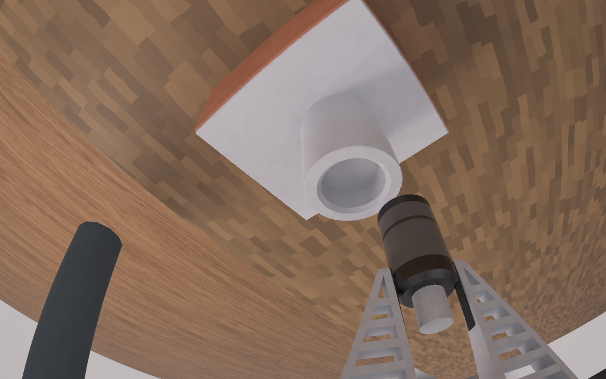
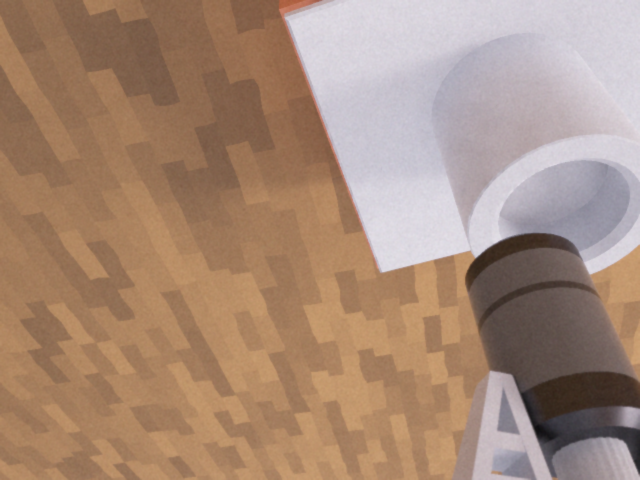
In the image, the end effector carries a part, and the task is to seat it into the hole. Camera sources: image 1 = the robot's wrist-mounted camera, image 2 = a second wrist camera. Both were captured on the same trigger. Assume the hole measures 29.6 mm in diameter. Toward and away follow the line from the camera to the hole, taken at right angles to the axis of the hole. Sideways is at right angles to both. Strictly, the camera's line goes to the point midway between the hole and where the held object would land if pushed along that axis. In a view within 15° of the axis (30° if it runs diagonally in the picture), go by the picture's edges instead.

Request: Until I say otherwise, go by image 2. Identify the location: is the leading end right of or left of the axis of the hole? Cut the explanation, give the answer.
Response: Left
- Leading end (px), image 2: (518,264)
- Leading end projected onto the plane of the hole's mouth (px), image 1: (392,182)
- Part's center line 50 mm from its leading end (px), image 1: (435,322)
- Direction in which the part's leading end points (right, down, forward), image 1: [0.00, -0.64, 0.77]
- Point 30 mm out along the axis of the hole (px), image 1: (366,240)
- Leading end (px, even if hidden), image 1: (403,212)
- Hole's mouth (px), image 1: (354,187)

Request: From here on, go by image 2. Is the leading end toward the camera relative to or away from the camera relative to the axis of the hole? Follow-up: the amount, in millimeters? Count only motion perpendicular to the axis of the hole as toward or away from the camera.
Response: Toward, 12.1 mm

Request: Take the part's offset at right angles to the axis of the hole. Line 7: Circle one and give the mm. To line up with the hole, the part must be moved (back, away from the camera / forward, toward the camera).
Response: Back, away from the camera, 12.1 mm
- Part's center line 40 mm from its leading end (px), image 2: (590,459)
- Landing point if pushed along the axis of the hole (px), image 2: (496,206)

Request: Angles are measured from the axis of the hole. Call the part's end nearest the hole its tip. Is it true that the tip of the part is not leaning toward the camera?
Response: No

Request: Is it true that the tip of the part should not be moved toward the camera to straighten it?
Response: Yes
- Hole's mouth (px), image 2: (565,218)
